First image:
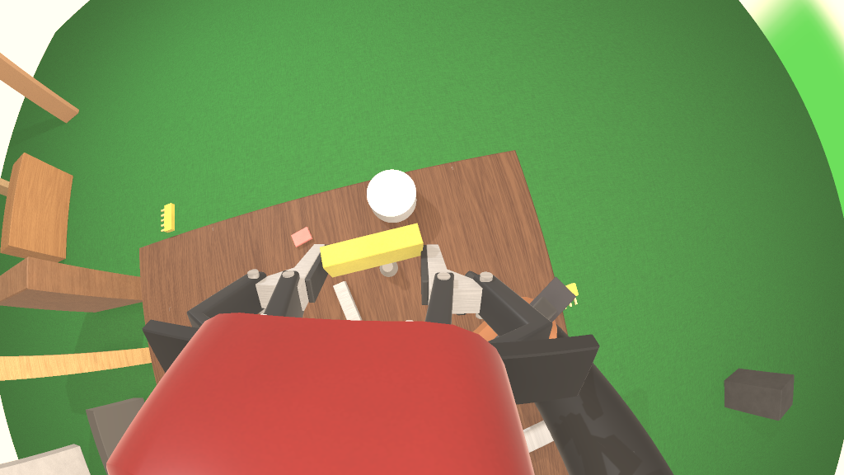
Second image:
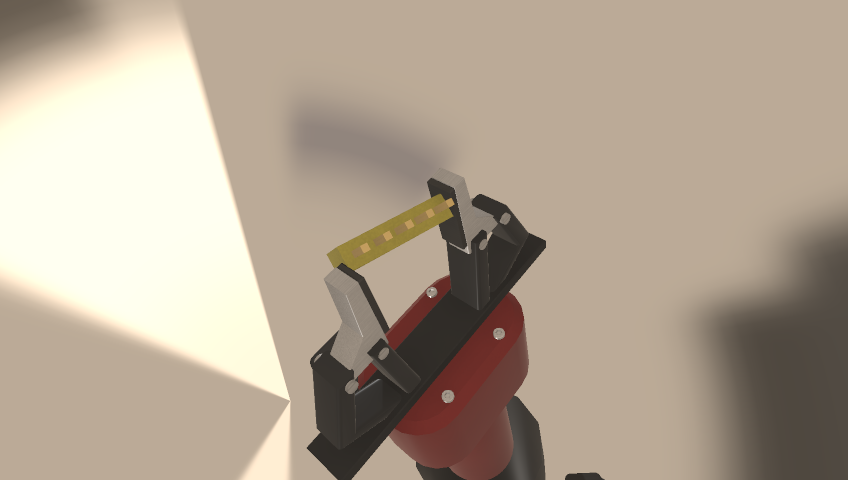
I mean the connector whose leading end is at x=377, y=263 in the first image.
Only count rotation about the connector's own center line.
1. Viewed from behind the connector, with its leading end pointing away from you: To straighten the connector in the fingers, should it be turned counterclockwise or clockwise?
clockwise

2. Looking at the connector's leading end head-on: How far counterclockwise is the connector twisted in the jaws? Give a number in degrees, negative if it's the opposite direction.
-15

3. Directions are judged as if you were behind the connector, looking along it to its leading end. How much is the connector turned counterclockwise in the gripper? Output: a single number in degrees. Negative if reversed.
15
